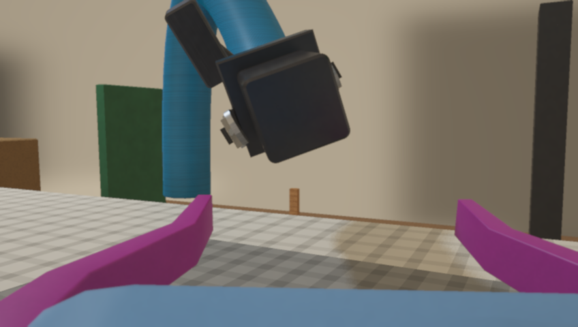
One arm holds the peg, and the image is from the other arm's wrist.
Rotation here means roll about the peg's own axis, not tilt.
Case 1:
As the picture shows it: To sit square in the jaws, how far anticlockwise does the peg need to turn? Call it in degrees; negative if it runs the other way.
+11.8
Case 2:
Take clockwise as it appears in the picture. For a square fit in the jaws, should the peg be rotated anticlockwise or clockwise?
anticlockwise
